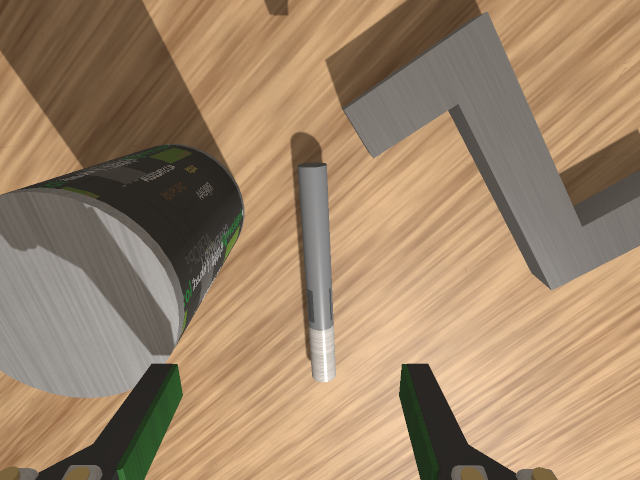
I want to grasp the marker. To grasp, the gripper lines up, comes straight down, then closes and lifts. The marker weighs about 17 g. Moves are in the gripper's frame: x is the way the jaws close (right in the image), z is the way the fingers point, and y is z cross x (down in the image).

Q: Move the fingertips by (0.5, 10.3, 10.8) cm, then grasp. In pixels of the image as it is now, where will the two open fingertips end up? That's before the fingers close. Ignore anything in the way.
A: (264, 389) and (366, 389)

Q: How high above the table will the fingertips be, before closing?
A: 1.1 cm

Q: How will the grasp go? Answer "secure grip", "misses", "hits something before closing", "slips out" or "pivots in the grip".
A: misses
